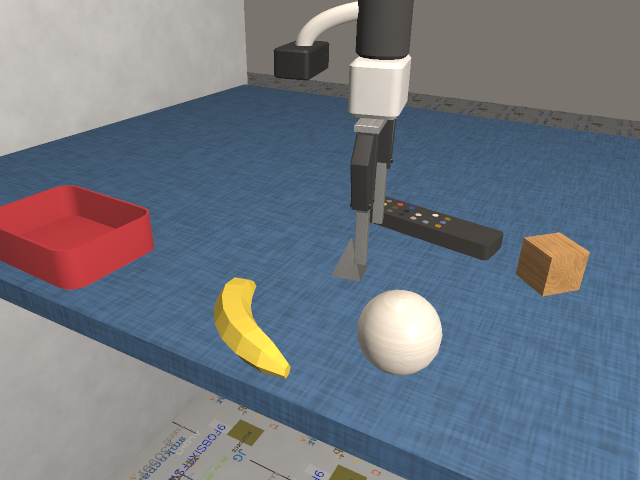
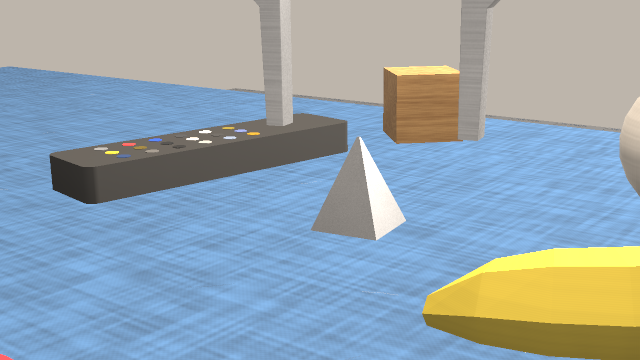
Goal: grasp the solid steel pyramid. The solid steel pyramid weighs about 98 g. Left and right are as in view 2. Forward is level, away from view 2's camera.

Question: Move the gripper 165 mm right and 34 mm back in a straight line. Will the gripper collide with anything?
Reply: Yes.
